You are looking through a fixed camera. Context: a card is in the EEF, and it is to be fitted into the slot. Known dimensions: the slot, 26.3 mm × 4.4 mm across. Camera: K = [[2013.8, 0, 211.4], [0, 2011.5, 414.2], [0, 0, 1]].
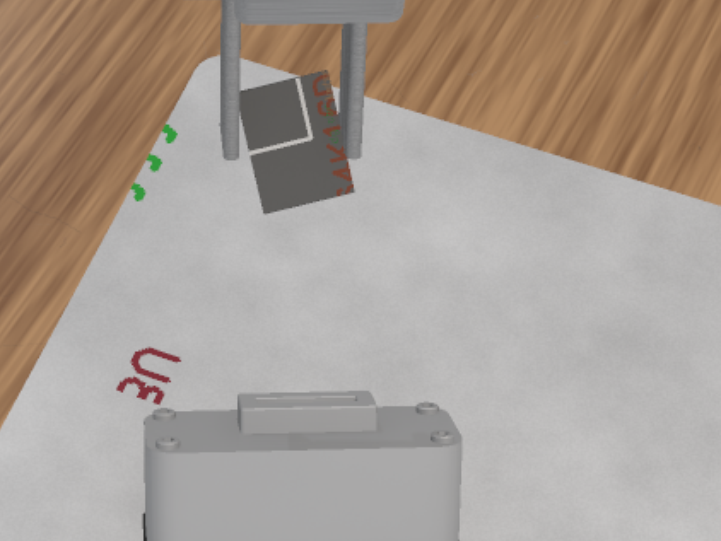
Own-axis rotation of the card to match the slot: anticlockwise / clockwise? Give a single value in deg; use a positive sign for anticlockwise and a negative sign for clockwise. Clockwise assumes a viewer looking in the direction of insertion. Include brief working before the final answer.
Across its leading end, its midline runs from x=263, y=213 to x=354, y=191
Matched to the slot, that would run from x=263, y=214 to x=354, y=191
So it's rolled about 1° clockwise
Answer: 1

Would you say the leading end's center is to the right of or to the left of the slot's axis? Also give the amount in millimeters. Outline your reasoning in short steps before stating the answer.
Leading end at x=309, y=202, slot at x=306, y=399
Gap along the axis ≈ 52.8 mm
Pushed straight in, it lands at x=306, y=398
Its miss has a component of 0.2 px to the right
Scale that way ≈ 3.78 px/mm
Offset = 0.2 / 3.78 = 0.1 mm
Answer: right, 0.1 mm

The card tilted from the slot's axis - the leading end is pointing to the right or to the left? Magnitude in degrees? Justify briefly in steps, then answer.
Leading end at x=309, y=202
30 mm back along its center line: x=283, y=89
If it were straight, that would be at x=310, y=85
The difference has a component of 27.2 px to the left
At about 3.96 px/mm, that's 27.2 / 3.96 = 6.9 mm
Its tail end leans asin(6.9 / 30) = 13° that way, so its leading end points to the right
Answer: right, 13°
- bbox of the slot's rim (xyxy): [256, 395, 357, 403]
